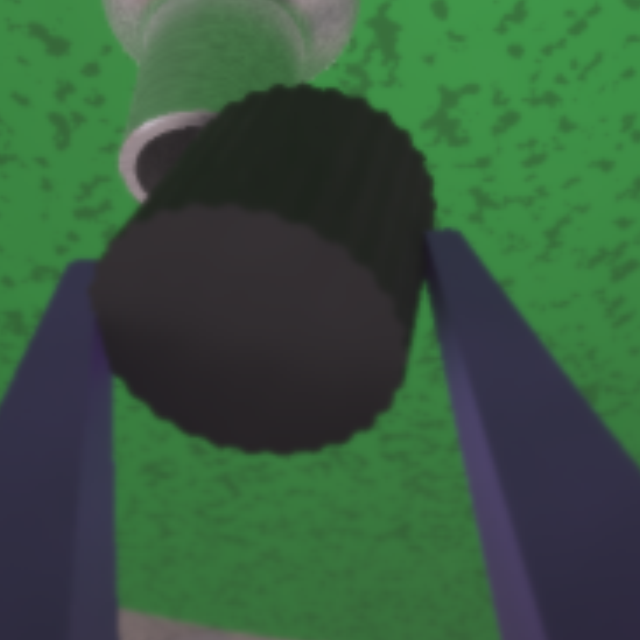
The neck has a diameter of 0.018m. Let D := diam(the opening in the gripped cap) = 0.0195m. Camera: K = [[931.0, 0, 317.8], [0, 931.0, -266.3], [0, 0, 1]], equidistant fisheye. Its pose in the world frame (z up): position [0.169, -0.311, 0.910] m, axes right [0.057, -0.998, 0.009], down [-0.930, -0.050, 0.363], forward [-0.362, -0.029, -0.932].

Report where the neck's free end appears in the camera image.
(209, 177)

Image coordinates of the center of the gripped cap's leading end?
(308, 197)

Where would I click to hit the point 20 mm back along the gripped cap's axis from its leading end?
(252, 319)

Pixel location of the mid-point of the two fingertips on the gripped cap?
(265, 264)

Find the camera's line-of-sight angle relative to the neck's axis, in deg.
49 degrees

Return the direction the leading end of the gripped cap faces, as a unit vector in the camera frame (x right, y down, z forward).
[0.20, 0.00, 0.98]

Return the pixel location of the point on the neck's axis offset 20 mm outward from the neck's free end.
(191, 347)

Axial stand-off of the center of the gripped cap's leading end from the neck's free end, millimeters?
5 mm

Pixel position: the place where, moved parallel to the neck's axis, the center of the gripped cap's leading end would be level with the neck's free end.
(308, 159)

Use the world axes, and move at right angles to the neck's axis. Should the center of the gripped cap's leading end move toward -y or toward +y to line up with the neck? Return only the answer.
+y

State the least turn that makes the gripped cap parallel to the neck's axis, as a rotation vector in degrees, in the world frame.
[13, -20, 0]

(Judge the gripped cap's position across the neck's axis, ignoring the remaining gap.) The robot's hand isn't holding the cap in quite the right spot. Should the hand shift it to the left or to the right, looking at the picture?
It should shift it to the left.

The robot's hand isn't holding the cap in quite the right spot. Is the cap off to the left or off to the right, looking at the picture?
It's off to the right.

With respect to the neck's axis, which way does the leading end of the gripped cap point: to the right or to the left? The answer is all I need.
right

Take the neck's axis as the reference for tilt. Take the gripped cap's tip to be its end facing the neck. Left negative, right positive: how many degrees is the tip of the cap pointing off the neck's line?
13°

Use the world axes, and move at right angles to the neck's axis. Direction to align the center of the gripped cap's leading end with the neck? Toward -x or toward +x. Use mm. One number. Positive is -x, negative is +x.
3

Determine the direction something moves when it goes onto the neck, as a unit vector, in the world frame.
[0.00, 0.00, -1.00]

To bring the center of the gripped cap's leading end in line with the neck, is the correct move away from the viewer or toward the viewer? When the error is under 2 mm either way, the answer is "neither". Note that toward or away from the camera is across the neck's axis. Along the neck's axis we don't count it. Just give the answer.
away

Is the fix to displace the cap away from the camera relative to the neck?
Yes

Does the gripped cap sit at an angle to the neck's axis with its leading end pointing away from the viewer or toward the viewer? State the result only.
away

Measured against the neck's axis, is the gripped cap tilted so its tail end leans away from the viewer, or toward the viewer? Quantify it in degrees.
toward, 20 degrees
